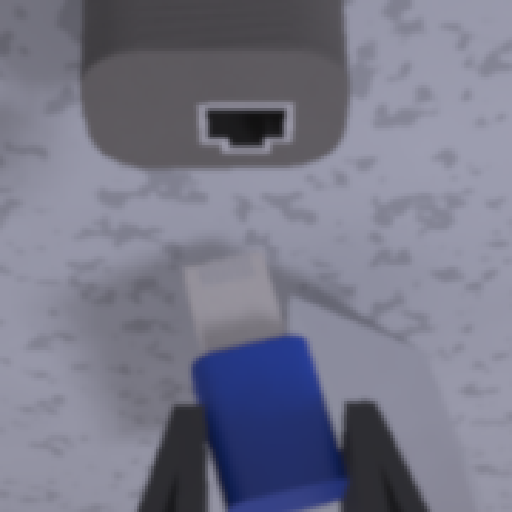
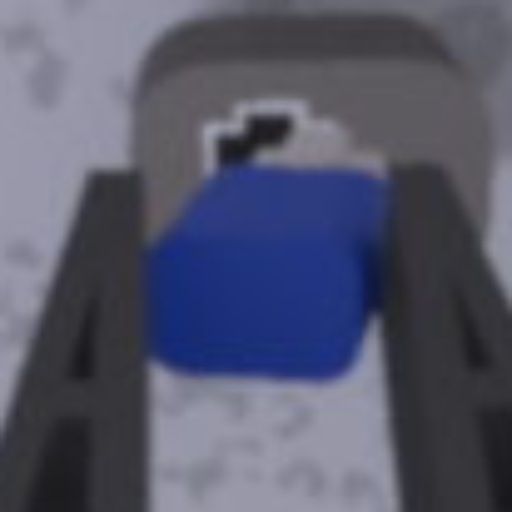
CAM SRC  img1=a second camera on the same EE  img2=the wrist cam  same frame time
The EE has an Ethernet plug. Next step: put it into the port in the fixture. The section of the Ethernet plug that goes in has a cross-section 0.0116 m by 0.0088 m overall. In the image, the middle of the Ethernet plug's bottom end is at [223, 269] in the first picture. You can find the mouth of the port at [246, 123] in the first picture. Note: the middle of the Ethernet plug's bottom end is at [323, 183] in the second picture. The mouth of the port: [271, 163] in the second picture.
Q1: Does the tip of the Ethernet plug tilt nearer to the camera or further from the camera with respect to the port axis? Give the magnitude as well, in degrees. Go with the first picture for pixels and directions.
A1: nearer, 1 degree

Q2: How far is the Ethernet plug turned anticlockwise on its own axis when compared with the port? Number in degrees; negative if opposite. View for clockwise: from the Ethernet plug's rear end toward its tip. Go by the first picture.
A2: -1

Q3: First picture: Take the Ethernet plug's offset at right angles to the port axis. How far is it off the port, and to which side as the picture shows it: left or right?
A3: 4 mm to the left

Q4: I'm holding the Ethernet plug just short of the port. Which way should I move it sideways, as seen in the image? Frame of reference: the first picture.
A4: Right.

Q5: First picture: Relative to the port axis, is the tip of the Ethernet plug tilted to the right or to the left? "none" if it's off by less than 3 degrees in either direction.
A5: left

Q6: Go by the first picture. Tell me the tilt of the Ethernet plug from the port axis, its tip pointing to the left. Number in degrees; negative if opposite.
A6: +13

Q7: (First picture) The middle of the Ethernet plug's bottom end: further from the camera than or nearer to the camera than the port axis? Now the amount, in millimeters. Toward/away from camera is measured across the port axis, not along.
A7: further, 4 mm

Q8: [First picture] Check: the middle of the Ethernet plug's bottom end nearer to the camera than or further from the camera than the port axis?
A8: further
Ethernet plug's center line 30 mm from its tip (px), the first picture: [274, 454]
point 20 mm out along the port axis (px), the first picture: [249, 237]
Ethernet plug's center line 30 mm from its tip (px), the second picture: [267, 280]
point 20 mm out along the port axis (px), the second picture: [280, 218]
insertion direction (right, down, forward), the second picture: [-0.05, -0.31, 0.95]
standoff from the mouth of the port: 23 mm
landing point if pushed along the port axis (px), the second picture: [307, 125]
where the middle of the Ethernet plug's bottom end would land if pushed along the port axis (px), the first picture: [220, 141]

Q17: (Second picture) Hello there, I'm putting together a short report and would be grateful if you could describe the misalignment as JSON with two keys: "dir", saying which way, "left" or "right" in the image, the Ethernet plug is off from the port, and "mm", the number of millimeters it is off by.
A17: {"dir": "right", "mm": 5}

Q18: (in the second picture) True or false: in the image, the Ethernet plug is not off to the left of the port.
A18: True

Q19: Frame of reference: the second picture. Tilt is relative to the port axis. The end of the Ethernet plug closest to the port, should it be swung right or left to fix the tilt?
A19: It should be swung left.

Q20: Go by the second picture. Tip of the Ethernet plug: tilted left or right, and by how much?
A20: Right by 12°
